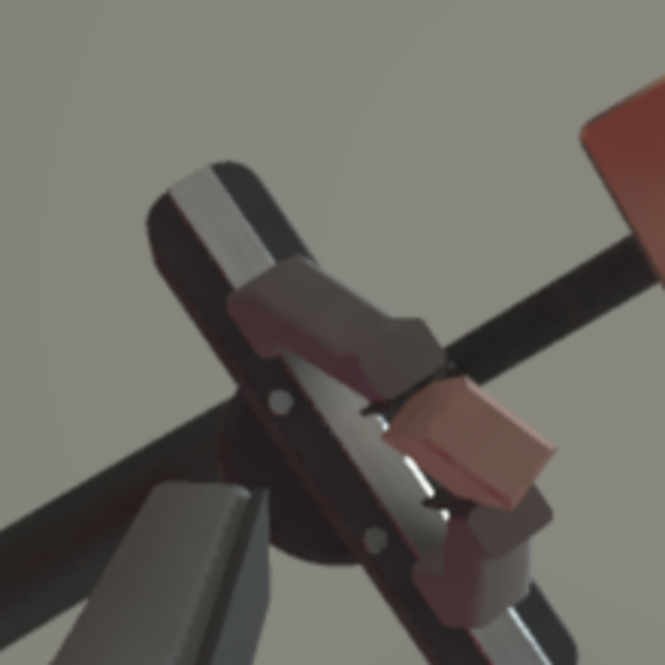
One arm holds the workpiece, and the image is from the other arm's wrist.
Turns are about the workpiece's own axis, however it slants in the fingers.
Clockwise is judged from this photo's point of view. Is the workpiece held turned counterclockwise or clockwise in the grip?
Counterclockwise
